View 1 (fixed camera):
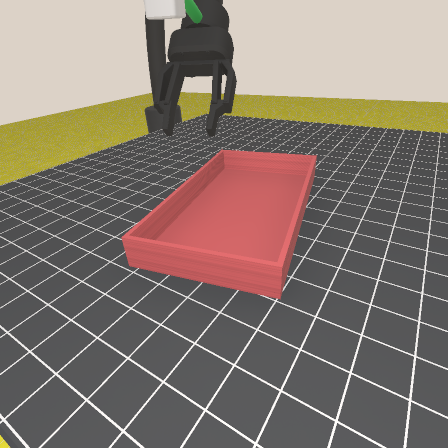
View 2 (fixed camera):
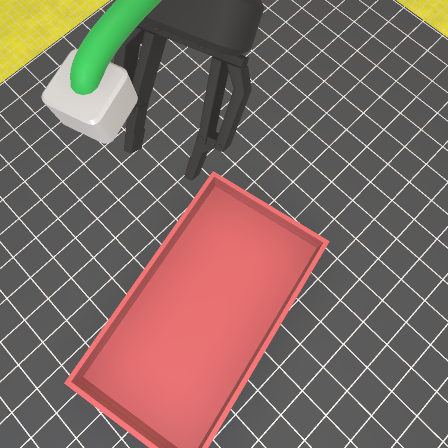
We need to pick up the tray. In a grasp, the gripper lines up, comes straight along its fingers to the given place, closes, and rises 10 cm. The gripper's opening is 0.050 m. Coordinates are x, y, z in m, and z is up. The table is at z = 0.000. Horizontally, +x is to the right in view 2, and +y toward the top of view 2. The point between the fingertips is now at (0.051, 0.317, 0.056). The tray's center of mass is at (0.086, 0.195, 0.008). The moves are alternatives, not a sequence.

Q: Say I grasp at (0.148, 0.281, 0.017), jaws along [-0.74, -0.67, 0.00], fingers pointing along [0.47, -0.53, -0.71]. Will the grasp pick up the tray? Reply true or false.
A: true

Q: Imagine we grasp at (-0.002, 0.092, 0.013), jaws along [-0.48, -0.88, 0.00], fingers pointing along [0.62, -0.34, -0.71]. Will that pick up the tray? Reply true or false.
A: false

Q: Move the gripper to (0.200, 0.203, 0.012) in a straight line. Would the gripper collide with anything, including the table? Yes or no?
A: Yes

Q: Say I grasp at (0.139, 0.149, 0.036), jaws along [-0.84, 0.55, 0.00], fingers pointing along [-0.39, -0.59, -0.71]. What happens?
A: The fingers miss it, and close on air.

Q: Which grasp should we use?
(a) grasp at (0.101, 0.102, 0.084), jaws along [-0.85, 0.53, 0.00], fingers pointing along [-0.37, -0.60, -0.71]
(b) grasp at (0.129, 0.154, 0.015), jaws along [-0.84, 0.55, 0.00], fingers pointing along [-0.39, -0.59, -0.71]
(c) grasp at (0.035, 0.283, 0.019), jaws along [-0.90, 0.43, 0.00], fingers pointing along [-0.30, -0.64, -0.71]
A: (b)

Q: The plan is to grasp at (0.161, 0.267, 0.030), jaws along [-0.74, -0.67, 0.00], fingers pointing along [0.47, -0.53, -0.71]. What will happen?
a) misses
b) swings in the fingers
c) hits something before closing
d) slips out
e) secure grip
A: b
